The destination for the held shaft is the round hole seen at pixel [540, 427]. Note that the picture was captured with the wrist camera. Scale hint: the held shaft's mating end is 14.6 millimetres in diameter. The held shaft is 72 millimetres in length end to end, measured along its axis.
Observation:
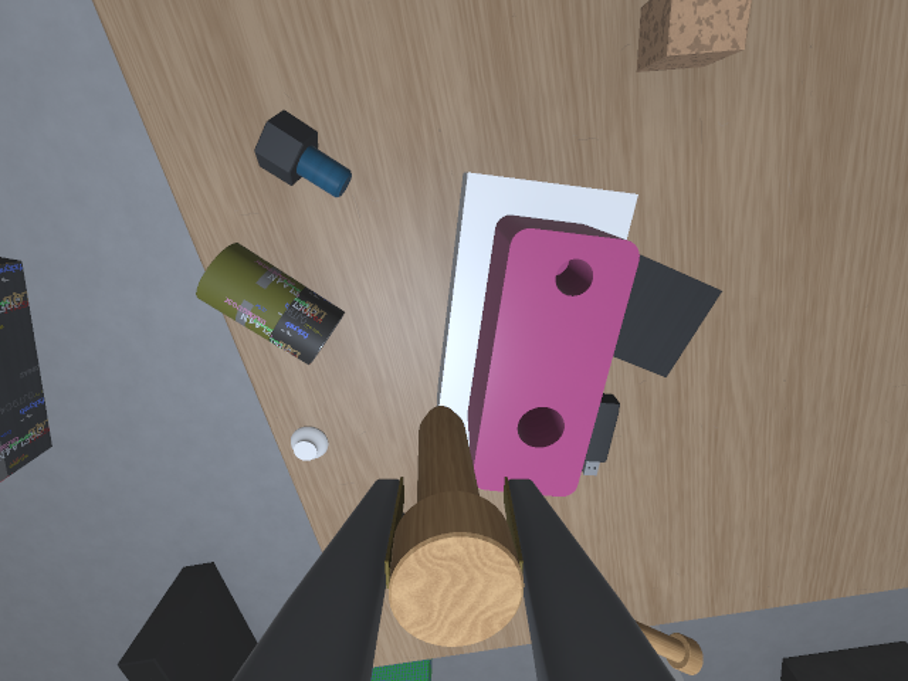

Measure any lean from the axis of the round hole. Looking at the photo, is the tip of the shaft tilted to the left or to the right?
To the left.
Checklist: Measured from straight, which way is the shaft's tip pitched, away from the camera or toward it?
The tip is pitched 7° away from the camera.
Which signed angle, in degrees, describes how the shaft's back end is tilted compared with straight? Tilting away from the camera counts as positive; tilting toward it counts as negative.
-7°
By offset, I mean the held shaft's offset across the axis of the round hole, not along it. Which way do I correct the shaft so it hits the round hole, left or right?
right
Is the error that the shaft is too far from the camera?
No
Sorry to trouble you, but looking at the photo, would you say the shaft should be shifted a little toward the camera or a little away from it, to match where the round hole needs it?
away
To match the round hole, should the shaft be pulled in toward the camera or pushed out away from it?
Pushed out
